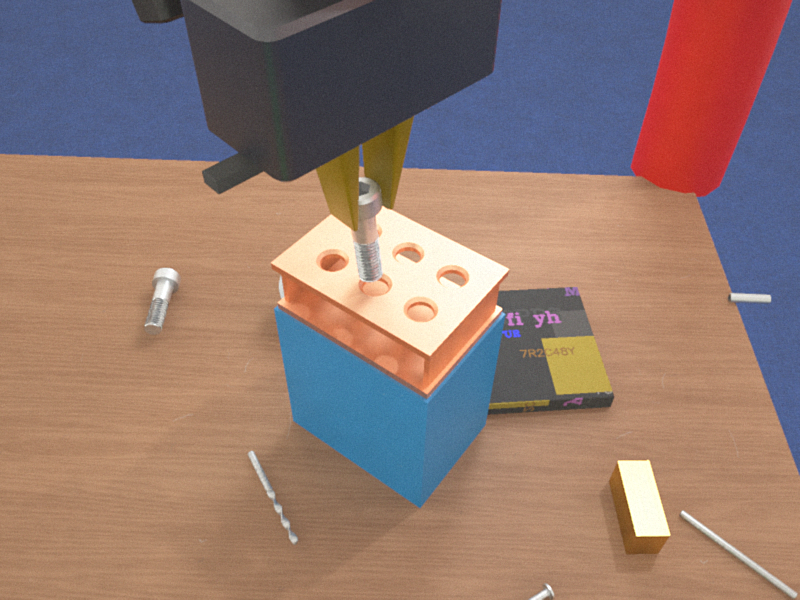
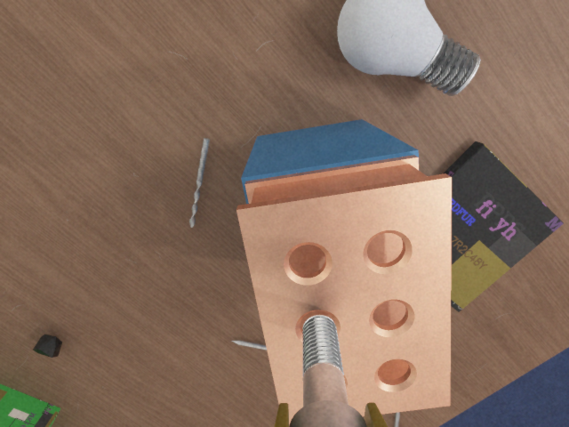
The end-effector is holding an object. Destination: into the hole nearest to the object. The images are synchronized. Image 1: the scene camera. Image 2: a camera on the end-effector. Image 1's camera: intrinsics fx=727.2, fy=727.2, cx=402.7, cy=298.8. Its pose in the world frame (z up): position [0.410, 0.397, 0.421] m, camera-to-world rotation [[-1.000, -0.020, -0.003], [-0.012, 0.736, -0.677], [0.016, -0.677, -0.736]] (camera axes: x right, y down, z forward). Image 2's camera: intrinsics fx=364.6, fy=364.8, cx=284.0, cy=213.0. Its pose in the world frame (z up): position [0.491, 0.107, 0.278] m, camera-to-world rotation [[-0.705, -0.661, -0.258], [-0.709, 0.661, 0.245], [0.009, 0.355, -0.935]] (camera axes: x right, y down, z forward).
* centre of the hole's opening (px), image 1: [375, 284]
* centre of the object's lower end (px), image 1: [370, 274]
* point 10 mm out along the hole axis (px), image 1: [375, 269]
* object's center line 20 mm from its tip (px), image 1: [366, 243]
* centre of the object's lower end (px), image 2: [319, 328]
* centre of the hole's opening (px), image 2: [317, 328]
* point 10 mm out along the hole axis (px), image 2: [320, 348]
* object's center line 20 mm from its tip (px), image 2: [322, 369]
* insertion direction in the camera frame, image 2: [-0.01, -0.36, 0.93]
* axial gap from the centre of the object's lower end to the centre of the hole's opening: 4 mm
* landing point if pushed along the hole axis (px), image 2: [318, 321]
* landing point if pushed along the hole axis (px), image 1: [370, 280]

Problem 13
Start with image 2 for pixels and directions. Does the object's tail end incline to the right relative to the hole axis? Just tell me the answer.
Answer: no

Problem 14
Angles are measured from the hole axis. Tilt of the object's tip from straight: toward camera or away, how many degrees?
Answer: Away, 4°

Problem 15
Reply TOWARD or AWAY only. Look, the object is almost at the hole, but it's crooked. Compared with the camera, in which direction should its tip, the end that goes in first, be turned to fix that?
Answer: TOWARD

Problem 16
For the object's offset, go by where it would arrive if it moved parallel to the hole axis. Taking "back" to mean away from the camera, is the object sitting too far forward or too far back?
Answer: too far forward

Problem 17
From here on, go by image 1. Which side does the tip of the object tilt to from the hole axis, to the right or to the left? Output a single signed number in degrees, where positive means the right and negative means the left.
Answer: 5

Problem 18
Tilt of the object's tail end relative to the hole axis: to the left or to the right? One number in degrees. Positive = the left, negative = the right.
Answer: 5
